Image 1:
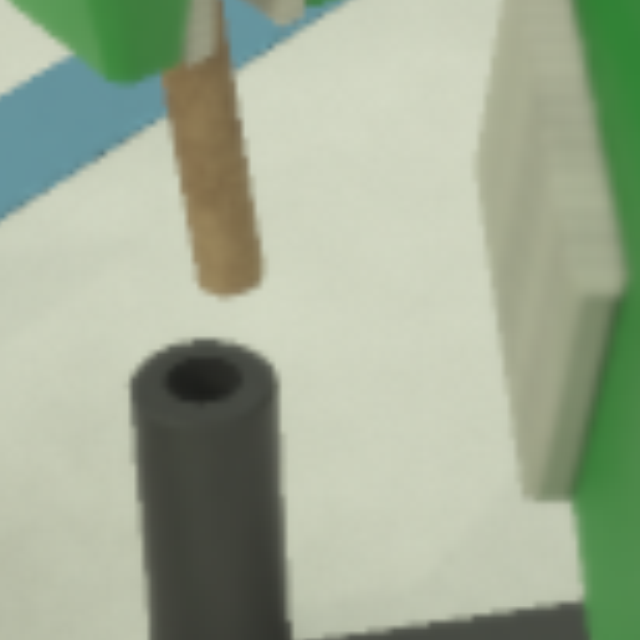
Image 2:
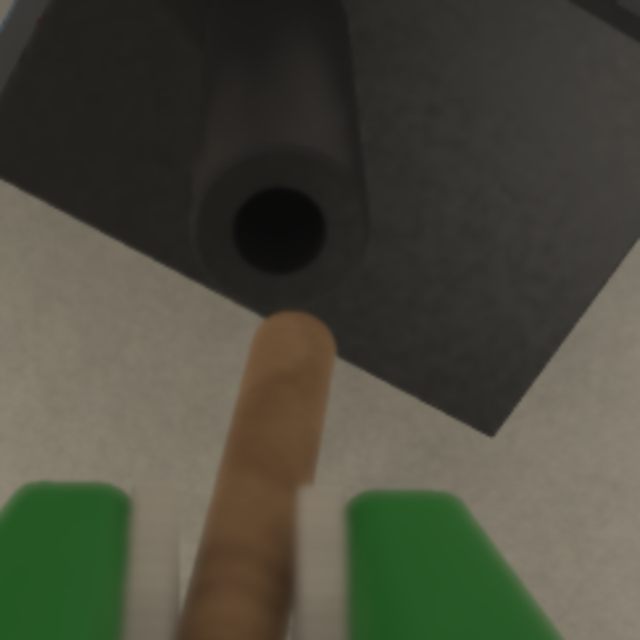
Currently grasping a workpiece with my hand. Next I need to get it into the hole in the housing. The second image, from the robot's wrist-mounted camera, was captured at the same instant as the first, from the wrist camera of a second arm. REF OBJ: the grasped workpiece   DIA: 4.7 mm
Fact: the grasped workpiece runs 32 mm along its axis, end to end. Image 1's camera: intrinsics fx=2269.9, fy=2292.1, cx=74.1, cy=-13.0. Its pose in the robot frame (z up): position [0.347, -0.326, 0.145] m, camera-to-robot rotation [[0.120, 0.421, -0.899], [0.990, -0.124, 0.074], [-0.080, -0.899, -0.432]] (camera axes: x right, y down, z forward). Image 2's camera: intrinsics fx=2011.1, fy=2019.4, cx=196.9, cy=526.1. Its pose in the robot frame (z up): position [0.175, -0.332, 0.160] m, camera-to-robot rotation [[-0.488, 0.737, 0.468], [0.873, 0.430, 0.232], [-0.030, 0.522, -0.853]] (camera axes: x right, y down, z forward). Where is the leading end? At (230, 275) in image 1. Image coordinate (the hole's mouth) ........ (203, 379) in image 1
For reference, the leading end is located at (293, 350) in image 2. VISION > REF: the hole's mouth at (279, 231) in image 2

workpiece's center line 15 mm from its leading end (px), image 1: (199, 89)
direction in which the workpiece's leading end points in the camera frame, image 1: [0.17, 0.86, 0.48]
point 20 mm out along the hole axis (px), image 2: (281, 389)
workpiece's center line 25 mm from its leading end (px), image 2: (240, 595)
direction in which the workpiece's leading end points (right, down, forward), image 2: [0.14, -0.51, 0.85]
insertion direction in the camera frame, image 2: [0.03, -0.52, 0.85]
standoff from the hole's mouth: 10 mm
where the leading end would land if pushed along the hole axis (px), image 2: (291, 277)
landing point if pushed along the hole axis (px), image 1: (237, 393)
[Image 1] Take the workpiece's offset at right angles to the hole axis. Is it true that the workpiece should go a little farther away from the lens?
Yes
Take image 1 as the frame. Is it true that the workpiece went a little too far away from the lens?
No
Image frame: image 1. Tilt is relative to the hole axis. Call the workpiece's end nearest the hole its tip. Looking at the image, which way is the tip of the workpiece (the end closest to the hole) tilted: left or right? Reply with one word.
right
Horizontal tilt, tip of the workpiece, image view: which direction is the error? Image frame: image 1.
Right
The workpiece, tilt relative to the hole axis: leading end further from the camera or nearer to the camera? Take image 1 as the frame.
further
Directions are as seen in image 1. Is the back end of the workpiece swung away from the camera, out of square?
No
